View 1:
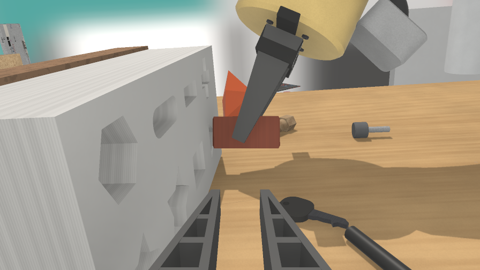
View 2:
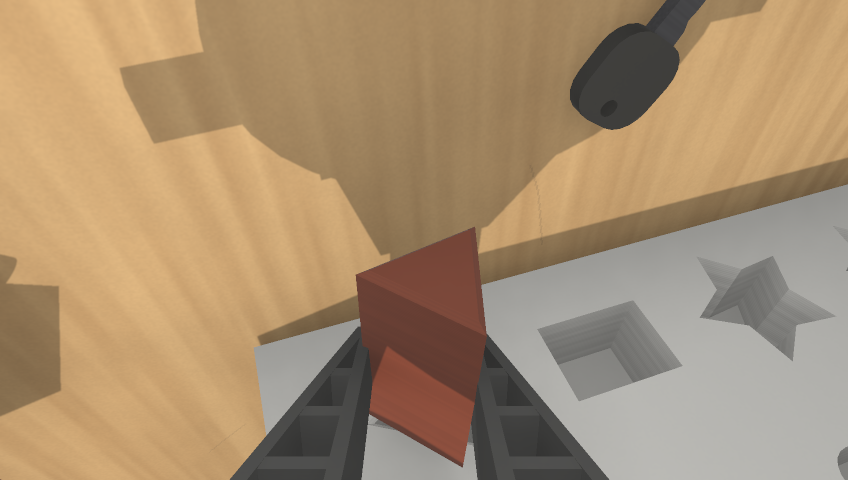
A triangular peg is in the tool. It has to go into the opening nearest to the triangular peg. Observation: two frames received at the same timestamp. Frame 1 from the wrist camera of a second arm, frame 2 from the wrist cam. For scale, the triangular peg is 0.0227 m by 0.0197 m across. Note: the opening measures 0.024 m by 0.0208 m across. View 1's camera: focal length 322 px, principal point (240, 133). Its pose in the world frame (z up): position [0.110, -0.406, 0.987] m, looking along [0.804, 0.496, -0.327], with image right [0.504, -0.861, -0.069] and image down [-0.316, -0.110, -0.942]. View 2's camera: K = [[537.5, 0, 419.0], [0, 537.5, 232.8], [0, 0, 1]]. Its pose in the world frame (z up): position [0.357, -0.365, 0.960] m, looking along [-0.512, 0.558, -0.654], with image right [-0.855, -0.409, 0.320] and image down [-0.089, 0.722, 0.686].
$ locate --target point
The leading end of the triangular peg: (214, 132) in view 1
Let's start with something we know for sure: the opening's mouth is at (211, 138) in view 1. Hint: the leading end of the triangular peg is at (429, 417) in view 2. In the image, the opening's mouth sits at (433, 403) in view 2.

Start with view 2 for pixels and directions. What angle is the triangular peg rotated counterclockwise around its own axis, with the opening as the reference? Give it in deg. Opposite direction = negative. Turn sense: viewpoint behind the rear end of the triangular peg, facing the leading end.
-19

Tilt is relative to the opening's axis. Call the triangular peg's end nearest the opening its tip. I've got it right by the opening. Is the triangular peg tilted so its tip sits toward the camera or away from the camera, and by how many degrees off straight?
Tip toward the camera, 2°

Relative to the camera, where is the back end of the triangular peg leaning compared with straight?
Away from the camera

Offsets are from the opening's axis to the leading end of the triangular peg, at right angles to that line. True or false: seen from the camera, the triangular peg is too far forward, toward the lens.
True

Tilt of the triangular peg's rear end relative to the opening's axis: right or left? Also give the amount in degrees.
right, 1°
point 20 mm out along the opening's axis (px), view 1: (238, 137)
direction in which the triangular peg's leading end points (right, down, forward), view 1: [-0.99, 0.00, 0.12]
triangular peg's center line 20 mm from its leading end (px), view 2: (432, 368)
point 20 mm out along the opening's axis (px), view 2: (434, 356)
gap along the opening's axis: 2 mm
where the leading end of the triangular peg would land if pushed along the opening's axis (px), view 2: (429, 420)
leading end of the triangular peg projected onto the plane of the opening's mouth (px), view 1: (211, 132)

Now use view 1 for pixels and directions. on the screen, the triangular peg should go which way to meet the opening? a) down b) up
a
